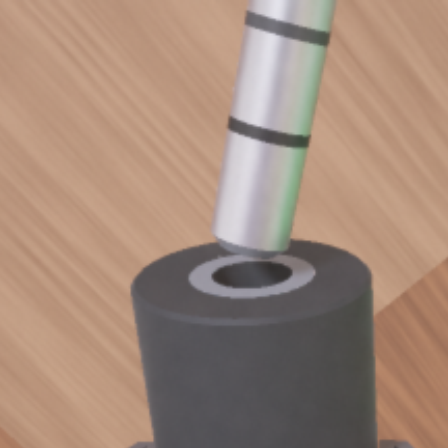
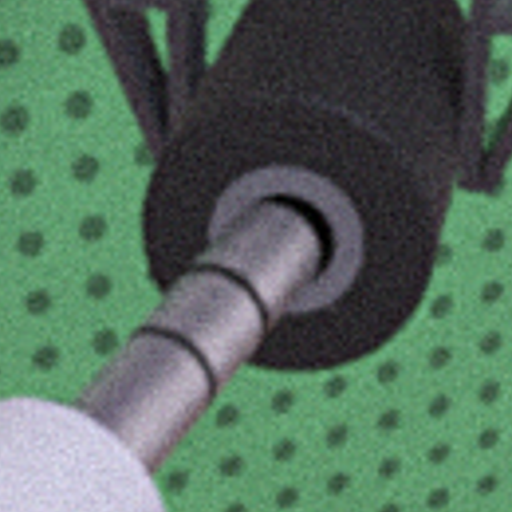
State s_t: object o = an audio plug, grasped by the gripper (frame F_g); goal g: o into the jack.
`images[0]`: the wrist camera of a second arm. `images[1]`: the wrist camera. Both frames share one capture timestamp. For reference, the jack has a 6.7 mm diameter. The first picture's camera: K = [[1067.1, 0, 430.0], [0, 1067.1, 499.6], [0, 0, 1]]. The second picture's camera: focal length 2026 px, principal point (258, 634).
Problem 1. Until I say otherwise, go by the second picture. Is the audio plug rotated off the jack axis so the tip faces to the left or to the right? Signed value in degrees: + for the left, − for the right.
-11.4
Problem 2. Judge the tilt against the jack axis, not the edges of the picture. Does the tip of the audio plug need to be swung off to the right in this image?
No.
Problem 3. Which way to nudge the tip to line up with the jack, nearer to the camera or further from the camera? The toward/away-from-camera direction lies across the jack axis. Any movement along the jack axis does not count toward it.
further
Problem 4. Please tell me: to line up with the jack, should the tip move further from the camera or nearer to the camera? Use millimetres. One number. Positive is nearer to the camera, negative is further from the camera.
-1
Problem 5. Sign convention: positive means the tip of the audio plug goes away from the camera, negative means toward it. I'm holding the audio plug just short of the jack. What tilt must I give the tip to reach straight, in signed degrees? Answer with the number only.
11.3
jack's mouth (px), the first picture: (252, 274)
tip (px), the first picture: (247, 249)
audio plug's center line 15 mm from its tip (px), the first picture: (282, 56)
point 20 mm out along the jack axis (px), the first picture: (228, 13)
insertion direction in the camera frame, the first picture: [0.00, 0.85, 0.53]
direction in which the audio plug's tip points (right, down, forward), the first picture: [-0.25, 0.88, 0.41]
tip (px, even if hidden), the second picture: (280, 239)
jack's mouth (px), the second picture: (285, 241)
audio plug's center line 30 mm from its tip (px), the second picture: (60, 500)
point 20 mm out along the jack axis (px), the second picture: (231, 380)
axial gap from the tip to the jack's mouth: 3 mm
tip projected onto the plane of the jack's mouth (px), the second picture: (286, 224)
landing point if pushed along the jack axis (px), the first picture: (250, 279)
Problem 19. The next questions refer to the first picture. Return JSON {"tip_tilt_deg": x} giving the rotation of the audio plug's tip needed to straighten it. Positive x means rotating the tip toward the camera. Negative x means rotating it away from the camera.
{"tip_tilt_deg": -4.5}
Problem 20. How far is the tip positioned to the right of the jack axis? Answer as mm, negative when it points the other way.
0
